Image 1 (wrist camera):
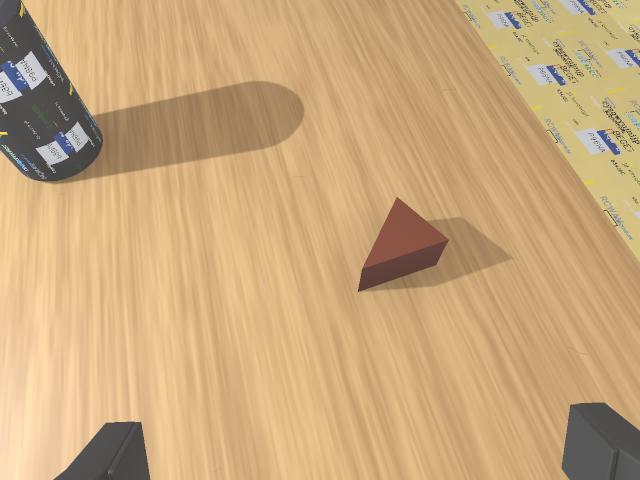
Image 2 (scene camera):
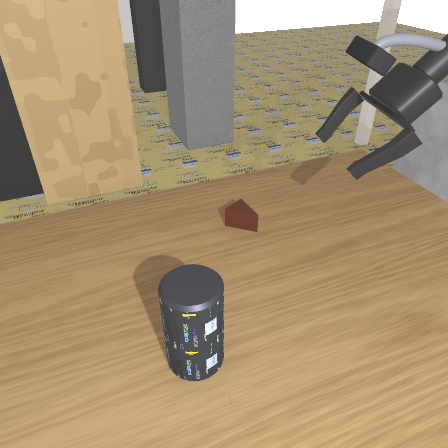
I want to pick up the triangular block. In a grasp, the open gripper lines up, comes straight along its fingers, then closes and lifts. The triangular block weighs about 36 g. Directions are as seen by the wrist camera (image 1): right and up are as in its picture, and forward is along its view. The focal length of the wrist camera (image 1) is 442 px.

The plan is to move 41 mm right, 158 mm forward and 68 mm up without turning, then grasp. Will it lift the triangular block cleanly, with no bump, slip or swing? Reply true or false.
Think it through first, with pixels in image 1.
Open fingertips: (313, 218) and (489, 212)
Their height above the table: 40 mm
Way in: clear.
The fingers overlap it by 3 mm from their tips.
They meet a corner or a slope.
That's too steep for friction to hold.
Answer: false

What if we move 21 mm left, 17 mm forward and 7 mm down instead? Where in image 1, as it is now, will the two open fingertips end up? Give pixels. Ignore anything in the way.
(96, 450) and (462, 435)
